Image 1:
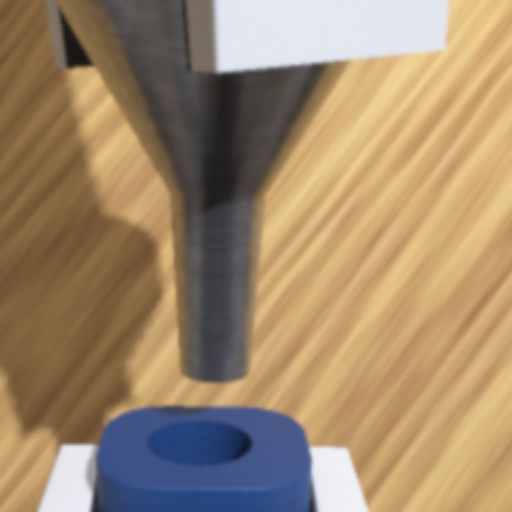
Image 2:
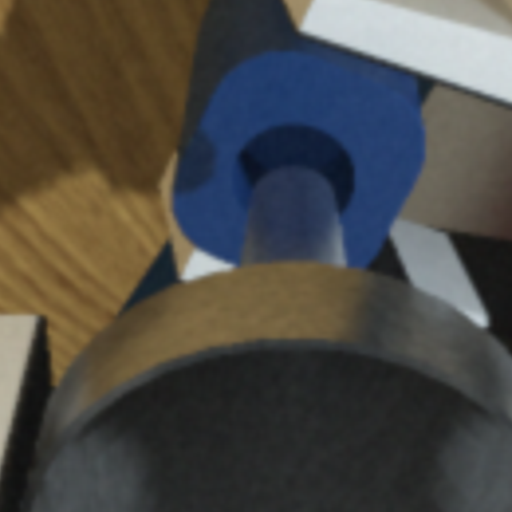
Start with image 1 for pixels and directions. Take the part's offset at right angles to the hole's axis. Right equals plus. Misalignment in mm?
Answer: 2 mm

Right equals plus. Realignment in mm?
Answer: -2 mm

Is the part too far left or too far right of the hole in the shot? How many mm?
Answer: Right, 2 mm

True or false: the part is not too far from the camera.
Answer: False
